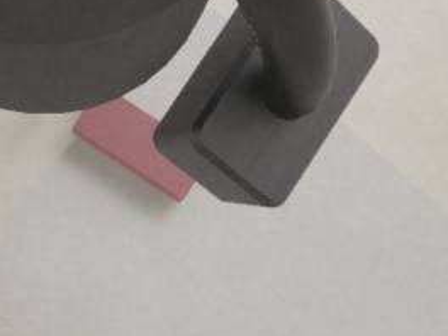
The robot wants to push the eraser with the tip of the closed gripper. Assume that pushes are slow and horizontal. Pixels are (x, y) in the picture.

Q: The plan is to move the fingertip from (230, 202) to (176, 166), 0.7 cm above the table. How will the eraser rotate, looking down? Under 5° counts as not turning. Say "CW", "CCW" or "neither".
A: neither
